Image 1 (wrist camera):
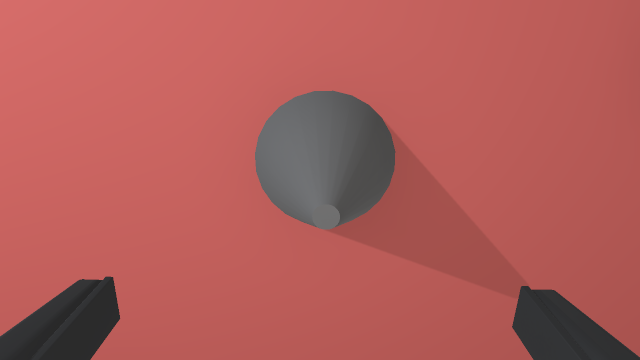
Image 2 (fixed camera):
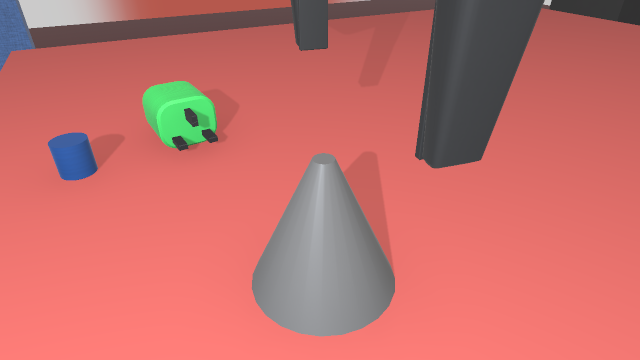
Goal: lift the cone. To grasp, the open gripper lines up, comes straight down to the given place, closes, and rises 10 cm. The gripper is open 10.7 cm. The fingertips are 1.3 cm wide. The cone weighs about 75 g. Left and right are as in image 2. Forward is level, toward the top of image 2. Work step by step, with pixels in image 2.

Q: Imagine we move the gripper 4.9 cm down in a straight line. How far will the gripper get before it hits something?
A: Path of the gripper's tip: (357, 86) to (352, 199)
Height above the table: 9.1 cm to 4.2 cm
Nothing is in the way.
Answer: All the way
